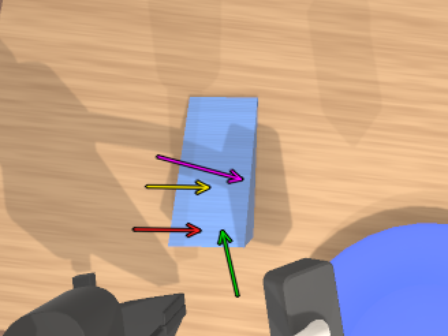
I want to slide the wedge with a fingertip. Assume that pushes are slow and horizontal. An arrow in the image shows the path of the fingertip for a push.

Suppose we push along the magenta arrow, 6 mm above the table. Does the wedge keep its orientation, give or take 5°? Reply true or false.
false
